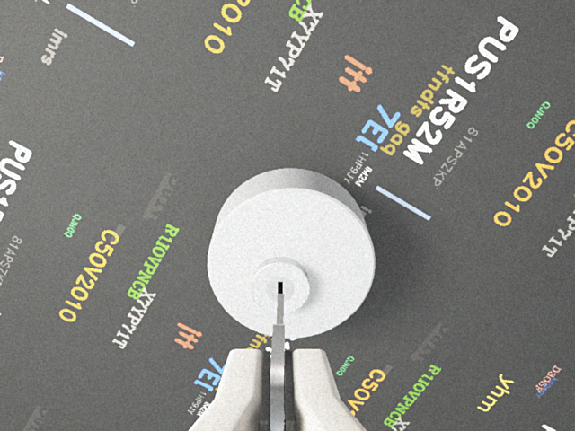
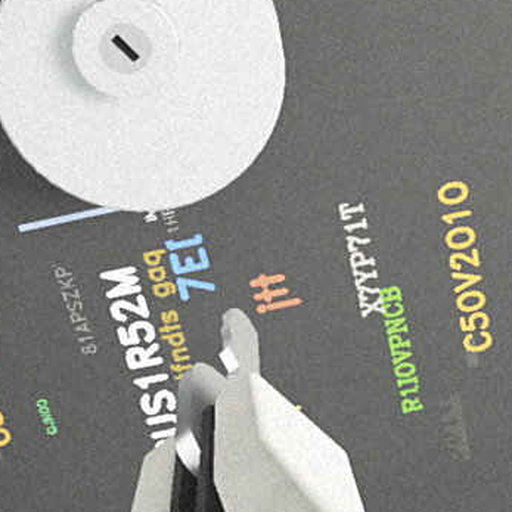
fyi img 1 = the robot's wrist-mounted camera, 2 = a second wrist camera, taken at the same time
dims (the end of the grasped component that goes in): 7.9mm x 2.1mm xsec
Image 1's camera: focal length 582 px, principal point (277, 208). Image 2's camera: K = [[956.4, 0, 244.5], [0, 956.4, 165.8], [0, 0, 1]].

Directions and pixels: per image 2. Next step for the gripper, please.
Move the grasped component 35.7 mm left and 24.9 mm closer to the camera. Then guide it straight in.
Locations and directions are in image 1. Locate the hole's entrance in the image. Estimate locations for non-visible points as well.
(280, 289)
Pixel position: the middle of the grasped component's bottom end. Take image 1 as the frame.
(281, 299)
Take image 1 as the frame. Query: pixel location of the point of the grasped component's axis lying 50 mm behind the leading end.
(277, 408)
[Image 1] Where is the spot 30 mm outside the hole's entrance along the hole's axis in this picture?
(280, 323)
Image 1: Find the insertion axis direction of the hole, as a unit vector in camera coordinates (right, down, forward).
[0.01, -0.36, 0.93]
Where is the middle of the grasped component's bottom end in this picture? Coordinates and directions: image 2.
(238, 315)
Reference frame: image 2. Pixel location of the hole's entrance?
(125, 48)
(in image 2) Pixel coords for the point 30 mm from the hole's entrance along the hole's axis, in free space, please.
(110, 79)
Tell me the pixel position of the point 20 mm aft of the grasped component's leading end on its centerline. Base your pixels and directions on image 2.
(239, 372)
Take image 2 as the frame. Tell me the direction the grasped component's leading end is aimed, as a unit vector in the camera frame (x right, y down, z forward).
[-0.01, -0.34, 0.94]
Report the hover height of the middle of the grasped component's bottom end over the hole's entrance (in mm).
84.9 mm
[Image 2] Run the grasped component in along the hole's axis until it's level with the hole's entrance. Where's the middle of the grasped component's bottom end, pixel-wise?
(239, 160)
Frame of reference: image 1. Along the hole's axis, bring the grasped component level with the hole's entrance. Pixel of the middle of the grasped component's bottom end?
(280, 204)
